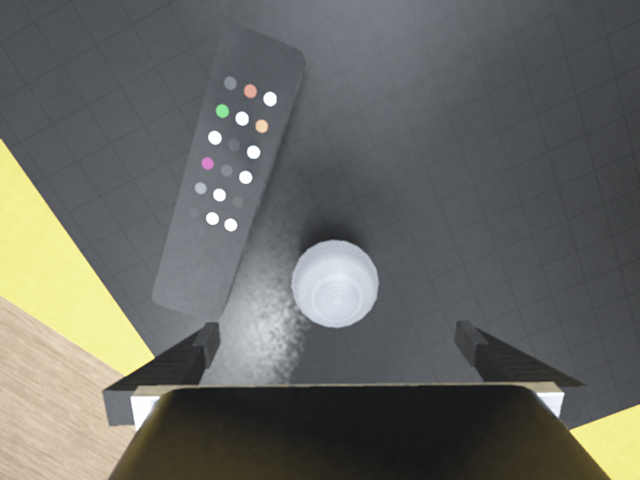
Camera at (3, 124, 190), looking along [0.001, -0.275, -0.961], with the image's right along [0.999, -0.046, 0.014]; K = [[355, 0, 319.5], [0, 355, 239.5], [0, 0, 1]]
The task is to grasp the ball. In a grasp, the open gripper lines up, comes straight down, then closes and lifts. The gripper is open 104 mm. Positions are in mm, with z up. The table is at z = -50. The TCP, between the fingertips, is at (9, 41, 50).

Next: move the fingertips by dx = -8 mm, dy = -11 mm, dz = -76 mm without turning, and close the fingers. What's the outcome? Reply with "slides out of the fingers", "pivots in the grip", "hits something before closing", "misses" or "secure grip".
secure grip

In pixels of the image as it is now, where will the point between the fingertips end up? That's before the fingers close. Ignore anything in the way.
(318, 287)

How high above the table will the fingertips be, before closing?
25 mm
